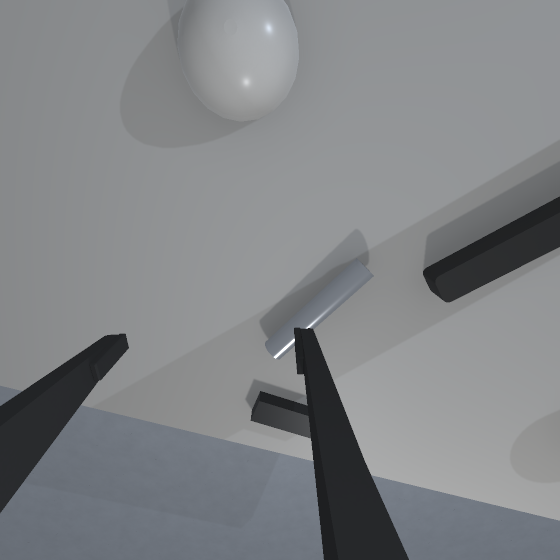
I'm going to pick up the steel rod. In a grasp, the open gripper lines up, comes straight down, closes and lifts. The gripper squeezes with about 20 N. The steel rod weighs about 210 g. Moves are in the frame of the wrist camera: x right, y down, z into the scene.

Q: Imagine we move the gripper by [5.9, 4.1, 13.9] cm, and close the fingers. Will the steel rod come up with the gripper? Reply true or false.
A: false

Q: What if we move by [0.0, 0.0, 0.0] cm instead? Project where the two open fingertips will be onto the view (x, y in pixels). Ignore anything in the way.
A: [127, 340] and [294, 334]

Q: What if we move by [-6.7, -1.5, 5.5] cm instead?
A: [59, 294] and [170, 290]
